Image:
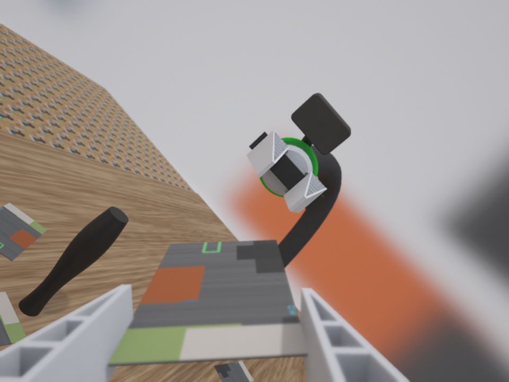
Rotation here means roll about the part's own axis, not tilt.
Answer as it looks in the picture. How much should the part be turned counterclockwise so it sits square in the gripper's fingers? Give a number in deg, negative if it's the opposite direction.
-2
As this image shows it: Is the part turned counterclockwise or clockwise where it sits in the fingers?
Counterclockwise
